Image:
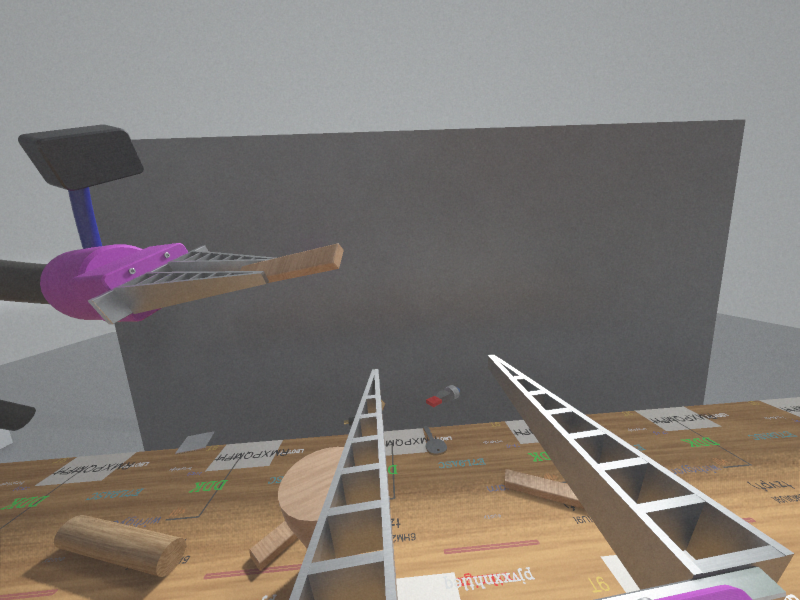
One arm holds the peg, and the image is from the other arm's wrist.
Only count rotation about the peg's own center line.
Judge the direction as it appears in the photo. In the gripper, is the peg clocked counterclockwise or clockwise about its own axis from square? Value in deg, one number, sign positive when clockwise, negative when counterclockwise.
-25

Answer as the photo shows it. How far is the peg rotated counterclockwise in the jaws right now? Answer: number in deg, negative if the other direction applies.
25

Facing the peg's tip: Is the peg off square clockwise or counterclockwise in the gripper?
counterclockwise

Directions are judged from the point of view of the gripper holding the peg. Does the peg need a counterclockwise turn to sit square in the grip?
yes
